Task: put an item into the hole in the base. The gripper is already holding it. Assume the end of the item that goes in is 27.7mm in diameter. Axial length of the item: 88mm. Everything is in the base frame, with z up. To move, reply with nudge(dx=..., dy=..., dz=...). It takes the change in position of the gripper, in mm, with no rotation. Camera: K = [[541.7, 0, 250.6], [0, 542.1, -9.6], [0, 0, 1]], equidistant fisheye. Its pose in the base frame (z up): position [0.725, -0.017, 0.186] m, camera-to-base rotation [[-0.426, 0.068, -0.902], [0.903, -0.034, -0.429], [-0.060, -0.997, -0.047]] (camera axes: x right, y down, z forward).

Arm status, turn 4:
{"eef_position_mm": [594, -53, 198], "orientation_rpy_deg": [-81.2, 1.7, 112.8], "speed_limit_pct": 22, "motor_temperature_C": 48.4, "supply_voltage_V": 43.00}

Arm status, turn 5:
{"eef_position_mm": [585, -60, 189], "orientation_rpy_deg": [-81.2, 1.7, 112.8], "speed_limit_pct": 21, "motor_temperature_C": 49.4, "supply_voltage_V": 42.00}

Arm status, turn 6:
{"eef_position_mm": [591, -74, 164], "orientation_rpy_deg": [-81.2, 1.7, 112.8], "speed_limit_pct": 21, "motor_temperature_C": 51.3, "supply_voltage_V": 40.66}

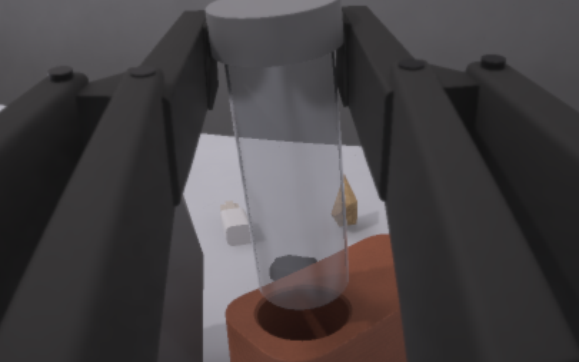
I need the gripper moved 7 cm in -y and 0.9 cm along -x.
nudge(dx=-9, dy=-70, dz=0)
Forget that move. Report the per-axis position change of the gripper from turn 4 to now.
[-3, -21, -34]
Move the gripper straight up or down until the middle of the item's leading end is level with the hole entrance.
nudge(dx=0, dy=0, dz=-9)
